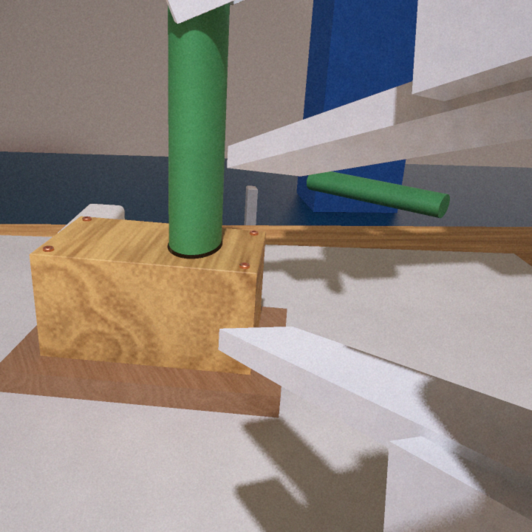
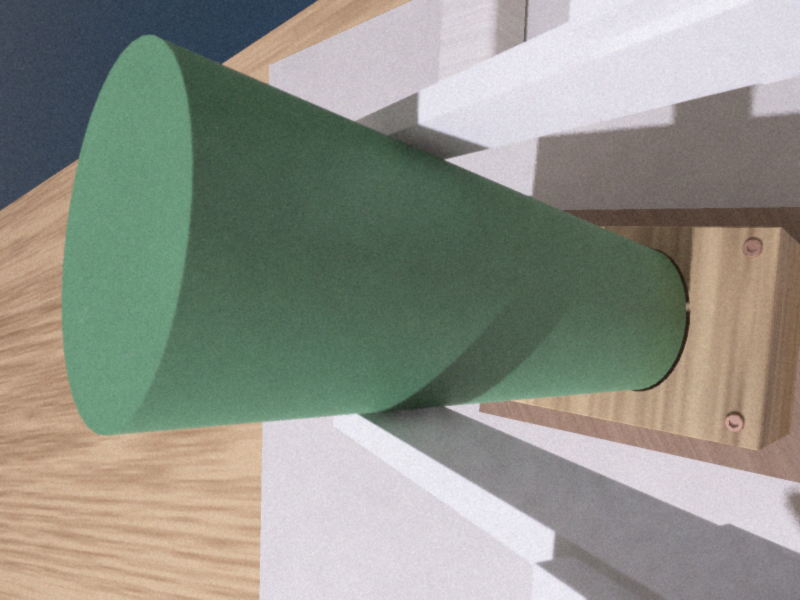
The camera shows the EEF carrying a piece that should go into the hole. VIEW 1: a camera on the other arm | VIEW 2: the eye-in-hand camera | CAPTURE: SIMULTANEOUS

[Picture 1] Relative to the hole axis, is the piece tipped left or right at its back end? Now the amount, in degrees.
0.0°

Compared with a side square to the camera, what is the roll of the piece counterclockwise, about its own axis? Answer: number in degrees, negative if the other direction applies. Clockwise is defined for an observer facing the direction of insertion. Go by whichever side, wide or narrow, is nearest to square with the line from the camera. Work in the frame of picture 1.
-10.5

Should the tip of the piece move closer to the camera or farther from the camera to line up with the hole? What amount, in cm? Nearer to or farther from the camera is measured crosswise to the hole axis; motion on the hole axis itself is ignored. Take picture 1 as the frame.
0.0 cm

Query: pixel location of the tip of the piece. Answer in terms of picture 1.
(195, 240)

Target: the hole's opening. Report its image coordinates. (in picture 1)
(195, 243)

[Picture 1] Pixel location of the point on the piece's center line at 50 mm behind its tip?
(197, 126)

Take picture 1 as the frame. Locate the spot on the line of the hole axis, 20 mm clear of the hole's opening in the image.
(196, 200)

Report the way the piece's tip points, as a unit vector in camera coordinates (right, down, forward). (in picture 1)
[-0.07, 0.92, 0.38]

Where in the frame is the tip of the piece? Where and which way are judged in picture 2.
(640, 319)

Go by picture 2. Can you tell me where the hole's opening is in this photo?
(642, 319)

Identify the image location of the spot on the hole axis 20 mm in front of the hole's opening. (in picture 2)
(614, 315)

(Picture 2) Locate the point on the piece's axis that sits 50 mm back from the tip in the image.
(557, 305)

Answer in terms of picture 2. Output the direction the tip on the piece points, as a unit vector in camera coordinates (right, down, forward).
[0.63, 0.08, 0.77]

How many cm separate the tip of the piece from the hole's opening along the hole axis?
0.2 cm

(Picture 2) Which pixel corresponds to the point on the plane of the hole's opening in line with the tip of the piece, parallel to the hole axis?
(642, 319)

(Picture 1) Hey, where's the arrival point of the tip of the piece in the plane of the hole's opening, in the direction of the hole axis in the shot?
(195, 243)
